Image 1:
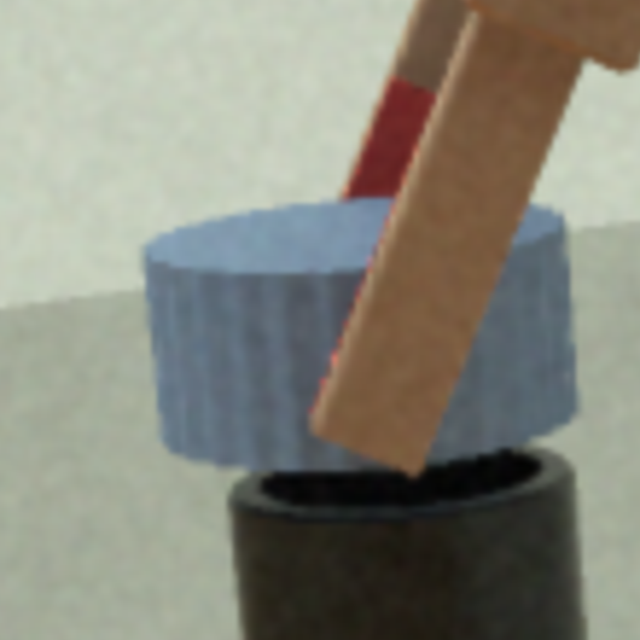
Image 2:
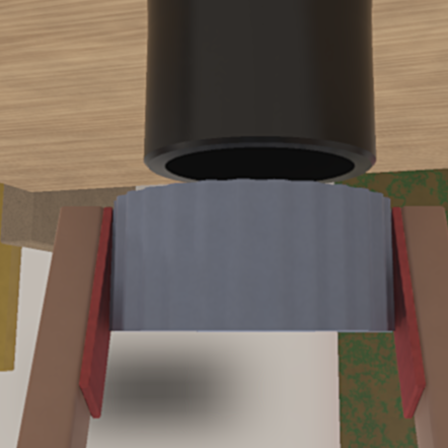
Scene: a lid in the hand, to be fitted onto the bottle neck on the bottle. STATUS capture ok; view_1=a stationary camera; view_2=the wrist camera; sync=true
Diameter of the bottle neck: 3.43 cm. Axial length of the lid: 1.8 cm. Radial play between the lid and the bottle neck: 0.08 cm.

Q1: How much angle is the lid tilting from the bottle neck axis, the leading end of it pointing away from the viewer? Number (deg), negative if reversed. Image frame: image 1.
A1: 0

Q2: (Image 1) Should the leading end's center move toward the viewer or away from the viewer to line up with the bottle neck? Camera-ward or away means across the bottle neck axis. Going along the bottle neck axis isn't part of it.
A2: toward

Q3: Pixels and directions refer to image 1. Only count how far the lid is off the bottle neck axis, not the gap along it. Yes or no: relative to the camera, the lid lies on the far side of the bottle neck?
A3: Yes
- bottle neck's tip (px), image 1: (400, 476)
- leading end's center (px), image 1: (370, 424)
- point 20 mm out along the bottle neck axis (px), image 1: (383, 269)
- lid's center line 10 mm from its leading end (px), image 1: (361, 321)
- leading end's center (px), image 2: (252, 205)
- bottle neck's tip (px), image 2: (259, 168)
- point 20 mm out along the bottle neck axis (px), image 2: (260, 306)
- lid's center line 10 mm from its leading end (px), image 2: (252, 272)
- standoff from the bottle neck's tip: 5.1 mm
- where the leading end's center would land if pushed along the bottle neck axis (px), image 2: (252, 171)
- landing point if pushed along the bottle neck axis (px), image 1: (375, 475)
